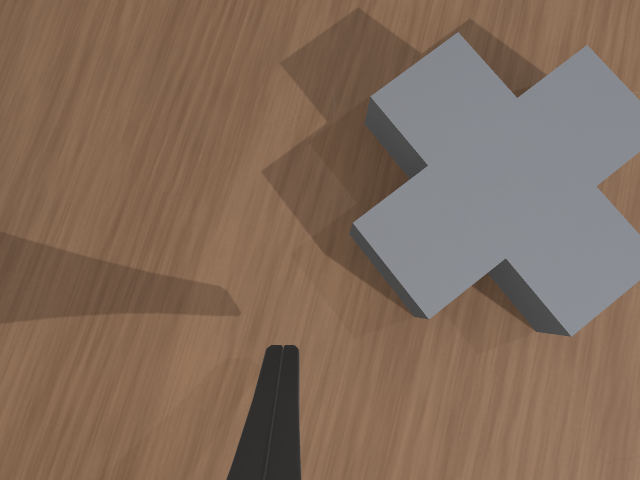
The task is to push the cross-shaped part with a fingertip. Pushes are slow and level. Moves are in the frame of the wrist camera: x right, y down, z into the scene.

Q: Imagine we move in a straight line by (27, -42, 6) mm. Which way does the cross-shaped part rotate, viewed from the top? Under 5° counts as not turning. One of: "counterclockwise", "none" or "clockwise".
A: clockwise

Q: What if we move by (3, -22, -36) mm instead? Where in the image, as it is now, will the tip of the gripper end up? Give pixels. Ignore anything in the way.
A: (282, 268)
